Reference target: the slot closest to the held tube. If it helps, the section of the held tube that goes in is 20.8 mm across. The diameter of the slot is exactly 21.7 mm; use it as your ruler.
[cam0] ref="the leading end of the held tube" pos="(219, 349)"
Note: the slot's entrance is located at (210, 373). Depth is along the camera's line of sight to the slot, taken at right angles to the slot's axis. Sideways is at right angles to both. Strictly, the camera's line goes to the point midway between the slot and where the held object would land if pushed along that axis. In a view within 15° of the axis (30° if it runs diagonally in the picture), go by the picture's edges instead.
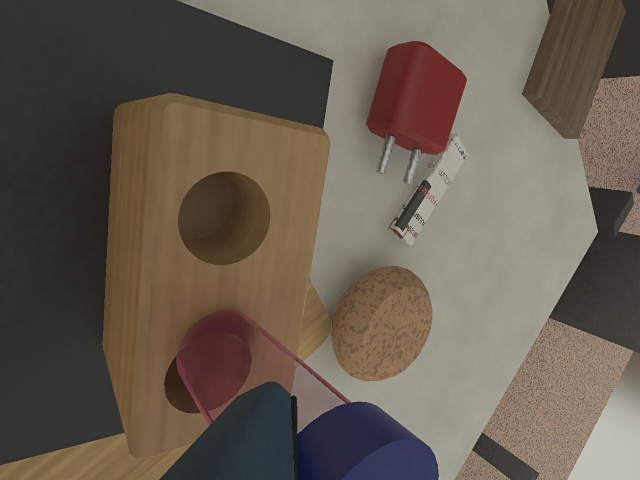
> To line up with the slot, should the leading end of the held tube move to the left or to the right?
Left

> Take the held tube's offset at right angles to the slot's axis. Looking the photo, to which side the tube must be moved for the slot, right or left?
Left

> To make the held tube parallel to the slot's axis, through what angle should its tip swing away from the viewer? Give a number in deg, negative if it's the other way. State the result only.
-3

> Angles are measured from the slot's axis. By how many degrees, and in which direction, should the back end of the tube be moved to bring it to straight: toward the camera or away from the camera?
3°, away from the camera

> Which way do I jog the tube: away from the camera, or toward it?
away

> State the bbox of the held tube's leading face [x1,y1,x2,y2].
[180, 312, 254, 385]

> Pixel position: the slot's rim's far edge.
(230, 399)

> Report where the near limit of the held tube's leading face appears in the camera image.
(200, 321)

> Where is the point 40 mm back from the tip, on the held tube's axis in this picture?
(307, 452)

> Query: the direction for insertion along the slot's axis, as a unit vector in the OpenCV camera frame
[-0.58, -0.25, 0.78]

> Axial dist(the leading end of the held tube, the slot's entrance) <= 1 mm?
Yes

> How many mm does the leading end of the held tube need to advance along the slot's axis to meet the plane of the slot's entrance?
0.7 mm

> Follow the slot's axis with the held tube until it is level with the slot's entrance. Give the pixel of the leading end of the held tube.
(218, 347)

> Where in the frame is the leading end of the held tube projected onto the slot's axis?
(211, 374)
